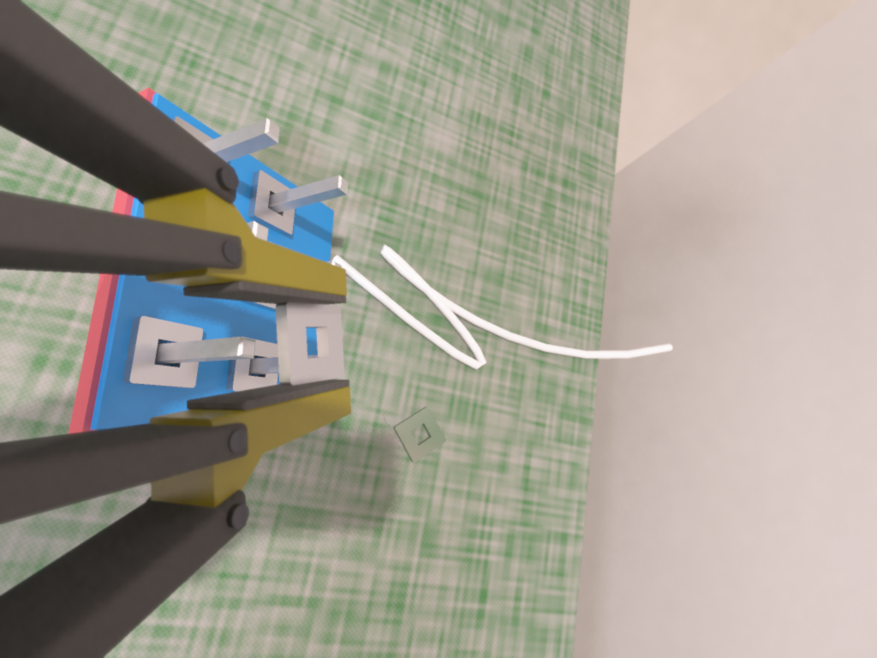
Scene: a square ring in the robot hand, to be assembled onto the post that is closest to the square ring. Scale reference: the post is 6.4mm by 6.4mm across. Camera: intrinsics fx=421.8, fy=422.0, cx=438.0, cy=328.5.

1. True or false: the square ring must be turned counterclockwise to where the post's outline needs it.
False
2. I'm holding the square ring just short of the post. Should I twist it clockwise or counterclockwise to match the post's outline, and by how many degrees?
Clockwise, 11.3 degrees.
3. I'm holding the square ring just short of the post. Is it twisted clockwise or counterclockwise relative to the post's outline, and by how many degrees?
Counterclockwise, 11.3 degrees.
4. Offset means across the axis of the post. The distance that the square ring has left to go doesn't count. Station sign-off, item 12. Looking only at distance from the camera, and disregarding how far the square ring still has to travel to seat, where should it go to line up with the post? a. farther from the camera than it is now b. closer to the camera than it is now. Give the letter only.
b
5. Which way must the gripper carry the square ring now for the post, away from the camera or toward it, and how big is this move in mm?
Toward the camera, 3.2 mm.
